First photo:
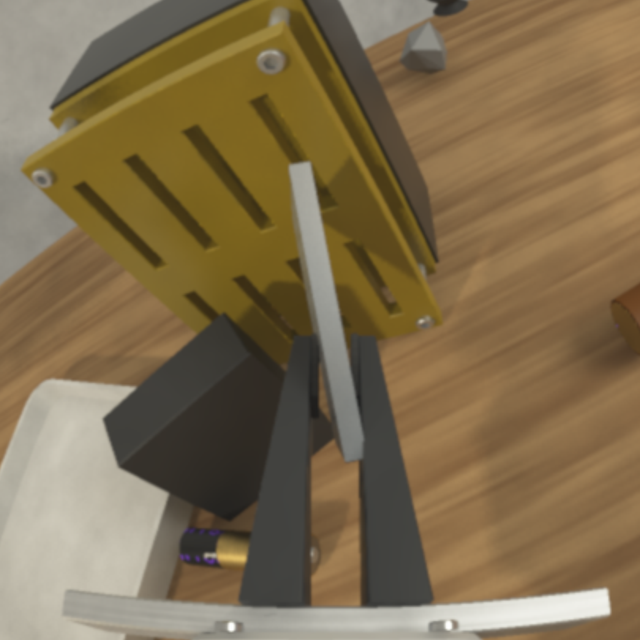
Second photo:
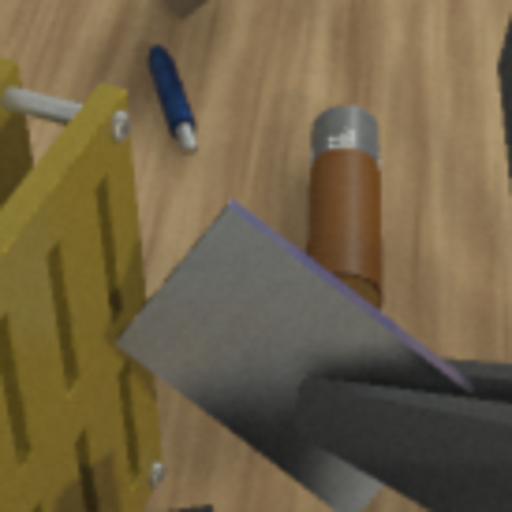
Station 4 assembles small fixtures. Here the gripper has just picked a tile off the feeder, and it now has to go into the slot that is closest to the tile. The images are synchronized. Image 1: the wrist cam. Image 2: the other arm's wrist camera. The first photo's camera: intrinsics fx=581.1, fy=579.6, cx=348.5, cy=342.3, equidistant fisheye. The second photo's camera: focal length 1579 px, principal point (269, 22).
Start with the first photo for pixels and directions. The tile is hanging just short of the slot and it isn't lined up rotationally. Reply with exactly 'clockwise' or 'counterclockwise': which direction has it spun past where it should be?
clockwise
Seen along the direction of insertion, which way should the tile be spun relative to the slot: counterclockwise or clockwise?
It should be spun counterclockwise.
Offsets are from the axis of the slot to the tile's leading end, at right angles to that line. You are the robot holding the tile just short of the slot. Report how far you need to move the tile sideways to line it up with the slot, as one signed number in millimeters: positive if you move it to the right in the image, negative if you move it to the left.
-1.4 mm
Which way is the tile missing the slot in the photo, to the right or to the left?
It's missing it to the right.
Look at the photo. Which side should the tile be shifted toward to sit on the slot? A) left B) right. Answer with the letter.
A
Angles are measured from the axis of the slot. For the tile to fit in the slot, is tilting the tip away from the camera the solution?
Yes
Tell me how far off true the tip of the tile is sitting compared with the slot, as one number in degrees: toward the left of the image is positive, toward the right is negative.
14°
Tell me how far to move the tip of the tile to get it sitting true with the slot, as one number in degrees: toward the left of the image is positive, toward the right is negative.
-14°
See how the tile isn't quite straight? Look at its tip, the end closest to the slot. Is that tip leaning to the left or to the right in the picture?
Left
